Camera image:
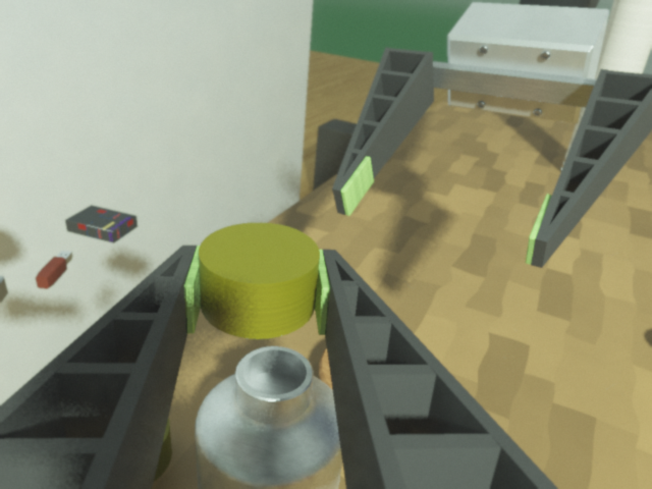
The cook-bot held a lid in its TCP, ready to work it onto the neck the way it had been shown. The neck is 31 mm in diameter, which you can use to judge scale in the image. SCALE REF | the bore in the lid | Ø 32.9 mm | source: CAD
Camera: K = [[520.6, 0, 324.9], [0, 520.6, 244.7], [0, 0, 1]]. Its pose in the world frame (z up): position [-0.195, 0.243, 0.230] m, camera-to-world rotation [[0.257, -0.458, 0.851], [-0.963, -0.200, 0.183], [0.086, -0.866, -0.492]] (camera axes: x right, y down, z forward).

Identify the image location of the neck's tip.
(275, 371)
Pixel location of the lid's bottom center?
(258, 302)
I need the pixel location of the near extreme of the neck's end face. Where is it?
(274, 399)
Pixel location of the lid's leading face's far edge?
(260, 272)
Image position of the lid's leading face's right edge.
(314, 304)
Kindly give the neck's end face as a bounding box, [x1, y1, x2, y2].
[237, 346, 311, 399]
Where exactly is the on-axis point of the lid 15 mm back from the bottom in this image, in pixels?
(259, 264)
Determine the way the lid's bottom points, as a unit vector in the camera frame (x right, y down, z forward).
[-0.09, 0.87, 0.49]
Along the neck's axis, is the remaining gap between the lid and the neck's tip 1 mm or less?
no
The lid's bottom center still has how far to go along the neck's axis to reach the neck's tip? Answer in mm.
44.3 mm
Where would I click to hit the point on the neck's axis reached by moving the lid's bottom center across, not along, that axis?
(279, 279)
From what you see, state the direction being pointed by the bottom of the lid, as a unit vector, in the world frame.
[0.00, 0.00, -1.00]
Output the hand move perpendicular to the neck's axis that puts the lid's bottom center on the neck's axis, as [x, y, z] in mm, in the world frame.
[16.1, -1.8, 0.0]
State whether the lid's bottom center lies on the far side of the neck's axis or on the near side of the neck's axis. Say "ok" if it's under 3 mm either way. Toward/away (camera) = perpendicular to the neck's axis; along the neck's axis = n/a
near side
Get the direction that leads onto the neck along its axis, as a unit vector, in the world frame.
[0.00, 0.00, -1.00]
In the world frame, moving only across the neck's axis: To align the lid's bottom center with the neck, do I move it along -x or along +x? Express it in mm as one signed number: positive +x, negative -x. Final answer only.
+16.1
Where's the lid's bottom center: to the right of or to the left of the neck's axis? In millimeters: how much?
6.9 mm left
